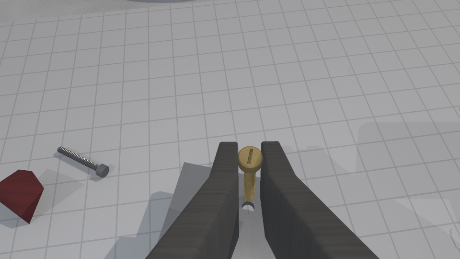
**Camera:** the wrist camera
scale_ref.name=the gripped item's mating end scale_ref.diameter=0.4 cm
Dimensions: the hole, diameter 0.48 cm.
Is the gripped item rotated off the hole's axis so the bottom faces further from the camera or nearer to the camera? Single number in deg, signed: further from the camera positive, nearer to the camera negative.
-2
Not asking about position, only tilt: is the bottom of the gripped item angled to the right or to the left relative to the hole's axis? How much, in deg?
right, 1 degree
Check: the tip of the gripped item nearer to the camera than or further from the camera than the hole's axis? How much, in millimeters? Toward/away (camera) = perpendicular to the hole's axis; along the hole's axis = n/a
further, 3.5 mm
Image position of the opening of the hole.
[247, 207]
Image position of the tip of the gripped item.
[249, 197]
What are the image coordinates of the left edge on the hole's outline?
[241, 206]
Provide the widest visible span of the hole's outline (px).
13 px
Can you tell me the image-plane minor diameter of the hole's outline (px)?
12 px
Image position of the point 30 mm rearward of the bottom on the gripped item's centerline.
[250, 157]
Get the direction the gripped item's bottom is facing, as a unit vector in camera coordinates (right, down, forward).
[0.03, 0.56, 0.83]
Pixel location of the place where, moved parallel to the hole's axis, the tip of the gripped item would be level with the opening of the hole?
[248, 198]
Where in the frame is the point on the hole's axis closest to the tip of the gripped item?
[248, 206]
